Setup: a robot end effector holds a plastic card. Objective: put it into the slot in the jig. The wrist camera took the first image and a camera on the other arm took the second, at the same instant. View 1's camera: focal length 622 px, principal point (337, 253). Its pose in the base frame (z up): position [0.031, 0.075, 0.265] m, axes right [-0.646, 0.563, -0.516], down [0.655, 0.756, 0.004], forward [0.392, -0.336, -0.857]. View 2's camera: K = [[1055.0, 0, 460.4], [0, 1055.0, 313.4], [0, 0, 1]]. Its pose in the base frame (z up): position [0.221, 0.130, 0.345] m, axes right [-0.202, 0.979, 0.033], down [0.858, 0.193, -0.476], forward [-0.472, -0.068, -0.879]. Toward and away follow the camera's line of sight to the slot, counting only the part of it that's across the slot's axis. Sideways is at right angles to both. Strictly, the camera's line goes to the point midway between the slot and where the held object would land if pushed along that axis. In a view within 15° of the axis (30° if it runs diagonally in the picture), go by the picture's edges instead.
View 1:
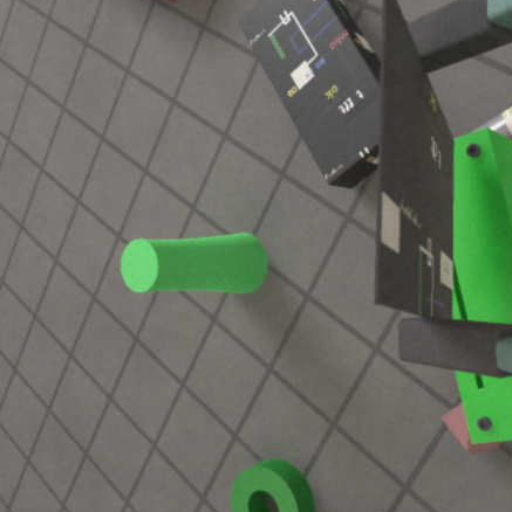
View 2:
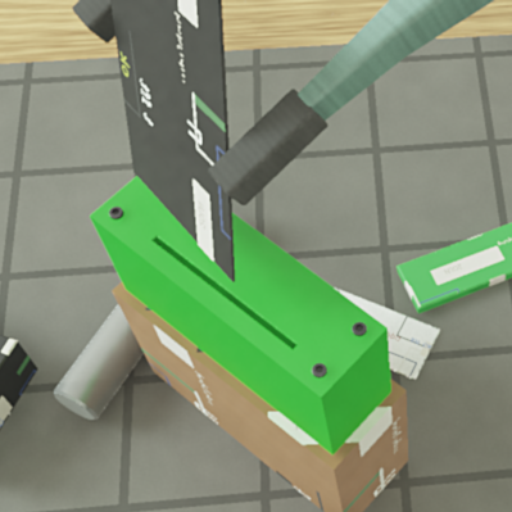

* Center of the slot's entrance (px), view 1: (459, 298)
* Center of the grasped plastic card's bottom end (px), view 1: (451, 230)
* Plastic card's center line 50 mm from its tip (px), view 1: (421, 189)
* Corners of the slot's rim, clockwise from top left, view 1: (436, 213), (441, 211), (483, 386), (477, 387)
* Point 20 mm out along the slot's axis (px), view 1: (434, 303)
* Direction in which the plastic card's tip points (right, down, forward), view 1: [0.30, 0.14, 0.94]
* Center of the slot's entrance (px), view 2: (223, 291)
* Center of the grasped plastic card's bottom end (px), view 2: (182, 225)
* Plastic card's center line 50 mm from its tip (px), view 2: (168, 74)
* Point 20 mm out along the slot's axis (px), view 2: (210, 253)
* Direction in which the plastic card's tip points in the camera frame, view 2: [-0.12, 0.68, 0.72]
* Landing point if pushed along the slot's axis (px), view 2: (188, 240)
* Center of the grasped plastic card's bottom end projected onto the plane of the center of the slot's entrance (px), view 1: (461, 231)

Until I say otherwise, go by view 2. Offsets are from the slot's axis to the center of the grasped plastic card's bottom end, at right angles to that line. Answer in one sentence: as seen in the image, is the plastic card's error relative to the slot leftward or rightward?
Its error is leftward.

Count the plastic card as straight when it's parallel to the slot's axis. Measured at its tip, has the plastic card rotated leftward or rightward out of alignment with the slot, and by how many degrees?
Leftward, 10°

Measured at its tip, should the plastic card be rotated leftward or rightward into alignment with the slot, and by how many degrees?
Rightward, 10°

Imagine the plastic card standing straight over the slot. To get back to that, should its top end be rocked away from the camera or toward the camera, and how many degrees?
Toward the camera, 12 degrees.

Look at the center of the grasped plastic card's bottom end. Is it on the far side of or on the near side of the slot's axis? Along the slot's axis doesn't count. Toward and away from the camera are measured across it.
Far side

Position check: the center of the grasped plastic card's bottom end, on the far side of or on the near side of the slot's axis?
Far side

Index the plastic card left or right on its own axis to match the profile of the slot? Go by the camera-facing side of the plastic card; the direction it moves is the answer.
Right

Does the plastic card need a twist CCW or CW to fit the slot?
It needs a 12° twist CCW.
